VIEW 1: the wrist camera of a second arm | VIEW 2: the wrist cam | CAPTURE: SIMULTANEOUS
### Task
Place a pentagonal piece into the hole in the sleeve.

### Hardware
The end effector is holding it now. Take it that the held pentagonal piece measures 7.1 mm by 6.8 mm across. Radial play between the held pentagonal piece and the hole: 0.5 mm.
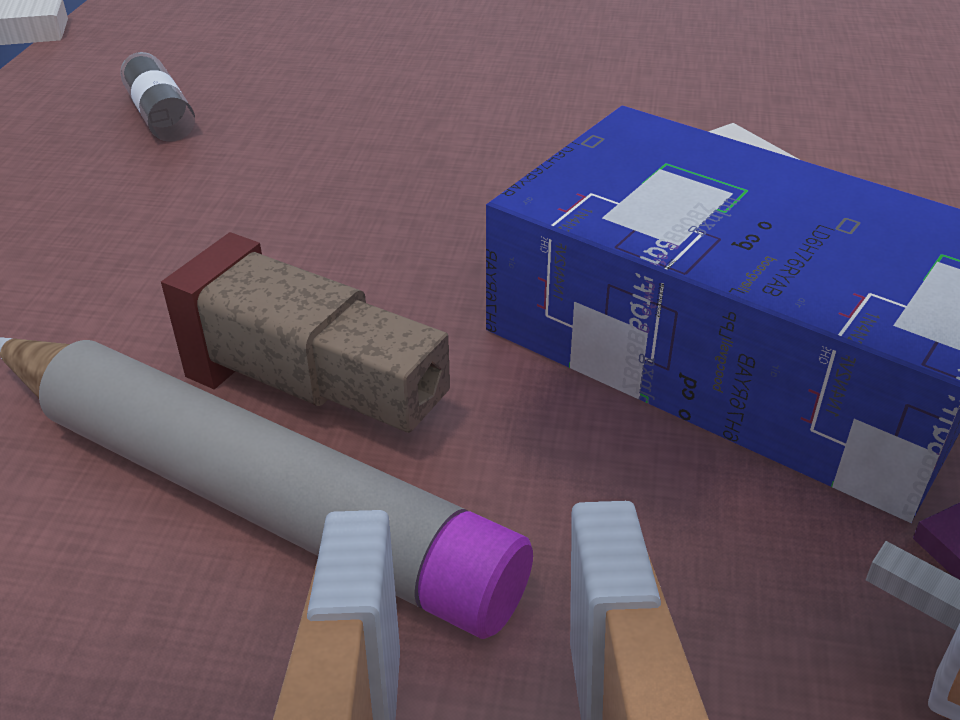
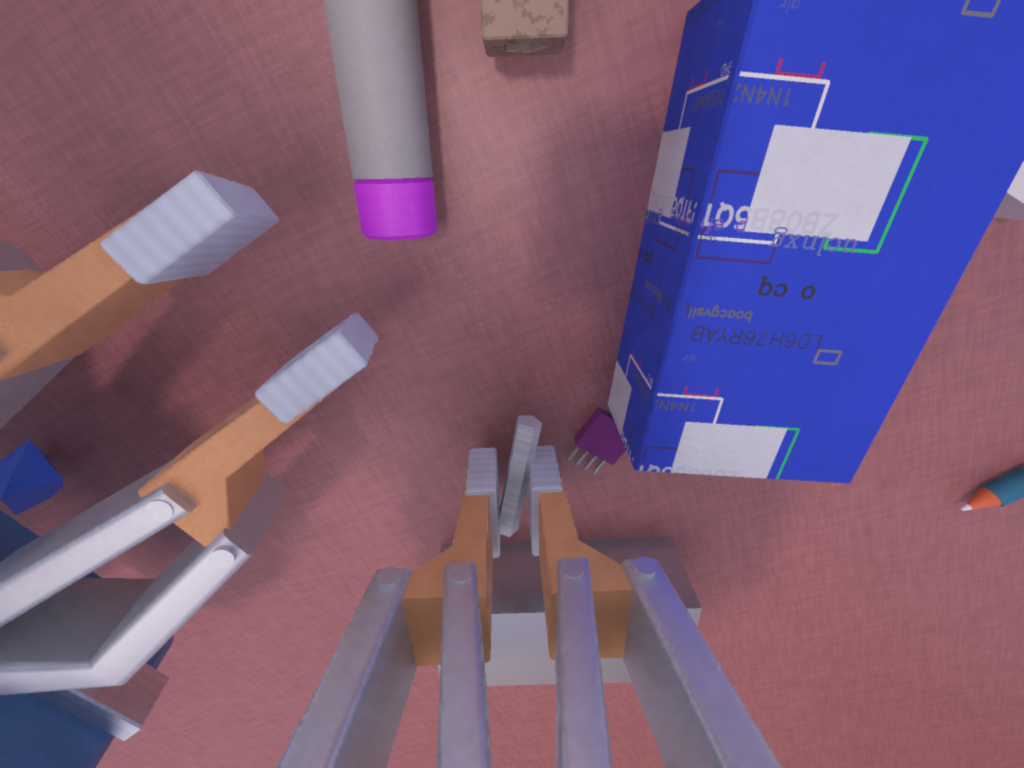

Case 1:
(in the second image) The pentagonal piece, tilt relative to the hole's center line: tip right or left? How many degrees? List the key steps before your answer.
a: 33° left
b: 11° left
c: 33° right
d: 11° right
Tip at (529, 421)
30 mm back along its center line: (511, 503)
If it were straight, that would be at (530, 503)
The difference has a component of 18.7 px left
At about 3.23 px/mm, that's 18.7 / 3.23 = 5.8 mm
Its back end leans asin(5.8 / 30) = 11° that way, so its tip points right
Answer: d
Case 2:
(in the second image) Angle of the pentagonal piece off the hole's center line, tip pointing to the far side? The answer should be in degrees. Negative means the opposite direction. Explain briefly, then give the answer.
If it were straight, the pentagonal piece would be seen about 122° from end-on
It's seen about 120° from end-on
Its back end leans 122 - 120 = 2° to the near side, so its tip points to the far side
Answer: 2
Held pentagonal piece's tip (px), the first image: (877, 559)
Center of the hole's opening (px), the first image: (429, 383)
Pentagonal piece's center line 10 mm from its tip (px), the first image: (938, 593)
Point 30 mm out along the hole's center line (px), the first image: (570, 438)
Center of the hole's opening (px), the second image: (524, 47)
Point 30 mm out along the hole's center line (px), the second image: (526, 214)
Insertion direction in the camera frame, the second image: [-0.03, -0.89, -0.45]
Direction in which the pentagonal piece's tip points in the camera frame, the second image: [0.16, -0.89, -0.43]
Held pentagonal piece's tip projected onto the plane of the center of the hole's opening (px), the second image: (523, 47)
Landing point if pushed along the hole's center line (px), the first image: (429, 383)
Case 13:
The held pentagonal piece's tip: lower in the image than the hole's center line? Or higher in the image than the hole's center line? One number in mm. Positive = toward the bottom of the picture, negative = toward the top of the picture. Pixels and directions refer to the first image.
0.1
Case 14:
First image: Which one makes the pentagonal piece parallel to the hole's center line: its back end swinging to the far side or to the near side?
Far side
